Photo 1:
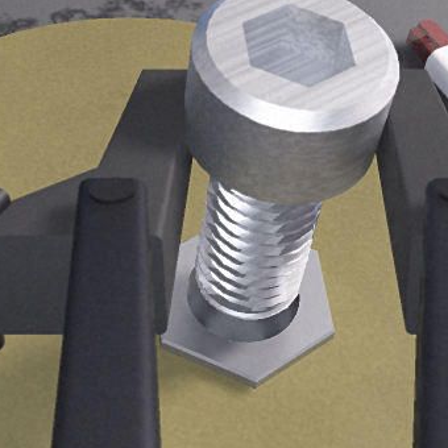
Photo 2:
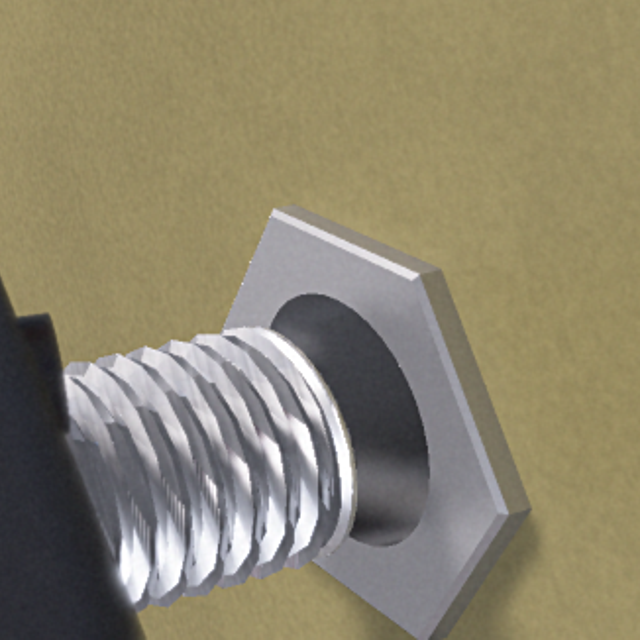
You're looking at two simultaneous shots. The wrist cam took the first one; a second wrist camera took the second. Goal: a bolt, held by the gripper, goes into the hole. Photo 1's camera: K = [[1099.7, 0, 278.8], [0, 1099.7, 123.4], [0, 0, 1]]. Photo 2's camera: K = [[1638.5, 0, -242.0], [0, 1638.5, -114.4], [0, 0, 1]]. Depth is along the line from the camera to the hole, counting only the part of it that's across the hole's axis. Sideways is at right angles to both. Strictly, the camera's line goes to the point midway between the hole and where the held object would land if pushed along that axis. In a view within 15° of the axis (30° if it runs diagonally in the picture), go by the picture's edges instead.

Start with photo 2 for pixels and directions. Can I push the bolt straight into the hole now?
Yes. It's lined up and straight, so push it straight in.
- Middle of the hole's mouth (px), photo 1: (243, 292)
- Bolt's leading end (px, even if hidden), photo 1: (246, 276)
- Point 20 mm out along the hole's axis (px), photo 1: (260, 210)
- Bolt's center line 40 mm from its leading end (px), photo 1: (289, 86)
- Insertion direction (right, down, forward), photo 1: [-0.14, 0.68, 0.72]
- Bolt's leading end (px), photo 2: (286, 438)
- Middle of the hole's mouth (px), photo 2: (340, 417)
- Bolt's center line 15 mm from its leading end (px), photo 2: (96, 487)
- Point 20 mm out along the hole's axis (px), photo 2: (92, 482)
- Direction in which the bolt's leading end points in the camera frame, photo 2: [0.94, -0.10, 0.33]
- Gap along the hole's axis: 5.0 mm
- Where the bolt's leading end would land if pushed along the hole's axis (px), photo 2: (346, 422)
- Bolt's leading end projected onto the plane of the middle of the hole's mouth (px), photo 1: (242, 295)
